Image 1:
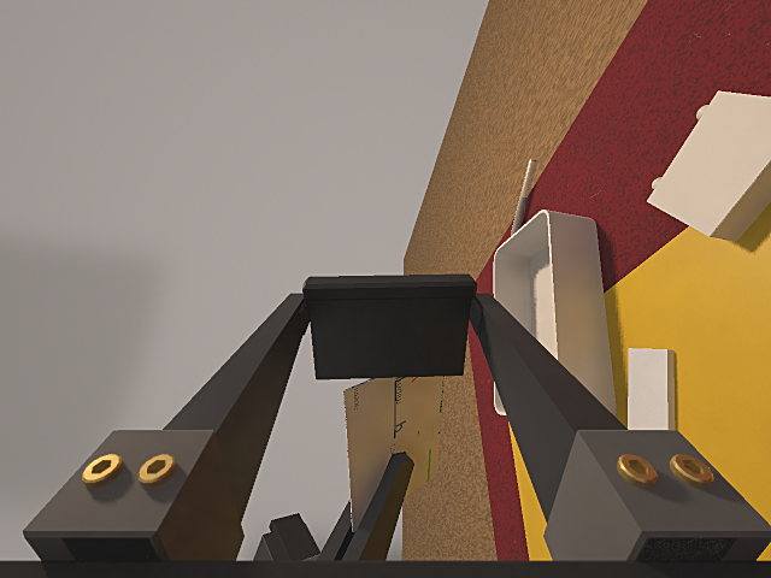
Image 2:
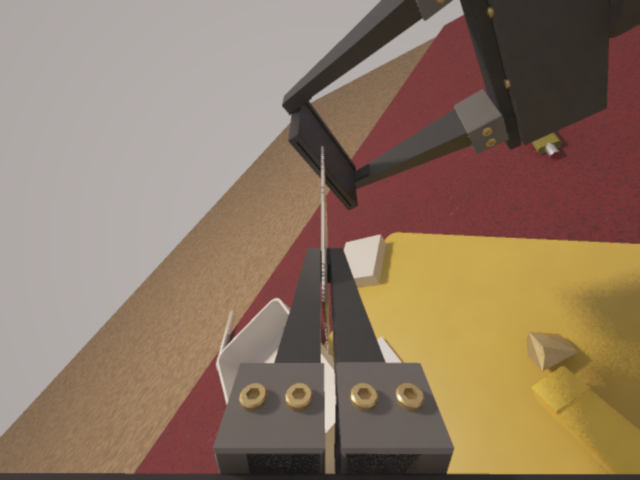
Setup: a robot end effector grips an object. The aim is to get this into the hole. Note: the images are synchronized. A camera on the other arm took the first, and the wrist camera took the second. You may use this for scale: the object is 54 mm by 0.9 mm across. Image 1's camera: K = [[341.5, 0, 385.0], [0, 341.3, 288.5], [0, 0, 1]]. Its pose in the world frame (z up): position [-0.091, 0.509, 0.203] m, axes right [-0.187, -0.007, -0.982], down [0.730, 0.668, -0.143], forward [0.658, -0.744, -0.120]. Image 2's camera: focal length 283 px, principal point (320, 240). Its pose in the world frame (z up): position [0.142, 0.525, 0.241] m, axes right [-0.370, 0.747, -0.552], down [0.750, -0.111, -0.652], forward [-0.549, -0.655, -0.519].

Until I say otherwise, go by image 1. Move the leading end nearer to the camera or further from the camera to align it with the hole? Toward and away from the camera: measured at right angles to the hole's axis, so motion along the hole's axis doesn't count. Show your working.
Image 1: leading end at (399, 367), hole at (389, 373)
Image 2: leading end at (324, 187), hole at (326, 177)
Let g be the gap along the axis, d the offset away from image 1's camera, and s the offset to the right in image 1
s ≈ 4.2 mm
In image 1 it looks -2.5 mm out along the axis: 0.8 g - 0.6 d + 0.01 s = -2.5
In image 2 it looks 5.3 mm out along the axis: 0.62 g + 0.47 d + 0.62 s = 5.3
Solving: g = 0.6 mm, d = 5.0 mm
Answer: Nearer
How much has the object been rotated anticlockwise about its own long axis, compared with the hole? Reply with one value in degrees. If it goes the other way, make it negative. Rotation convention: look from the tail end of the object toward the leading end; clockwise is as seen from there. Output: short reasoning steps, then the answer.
Across its leading end, its midline runs from (347, 389) to (443, 348)
Matched to the hole, that would run from (339, 368) to (458, 365)
So it's rolled about 32° clockwise
Answer: -32
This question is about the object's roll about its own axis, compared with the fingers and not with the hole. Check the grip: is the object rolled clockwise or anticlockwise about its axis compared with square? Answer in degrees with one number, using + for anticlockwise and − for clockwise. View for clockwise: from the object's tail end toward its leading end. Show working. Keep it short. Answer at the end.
Across its leading end, its midline runs from (347, 389) to (443, 348)
Square in the fingers, that would run from (348, 391) to (441, 347)
So it's rolled about 3° anticlockwise
Answer: 3
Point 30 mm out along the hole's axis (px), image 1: (389, 427)
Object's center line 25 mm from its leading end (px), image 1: (399, 412)
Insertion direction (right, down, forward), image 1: [0.00, -0.92, -0.39]
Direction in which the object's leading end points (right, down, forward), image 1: [0.00, -0.92, -0.39]
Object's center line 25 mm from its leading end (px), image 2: (325, 218)
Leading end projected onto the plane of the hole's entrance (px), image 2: (324, 186)
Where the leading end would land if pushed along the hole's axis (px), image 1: (399, 366)
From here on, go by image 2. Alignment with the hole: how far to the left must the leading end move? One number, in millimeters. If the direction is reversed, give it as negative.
-1.4
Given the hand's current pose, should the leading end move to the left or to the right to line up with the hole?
Right
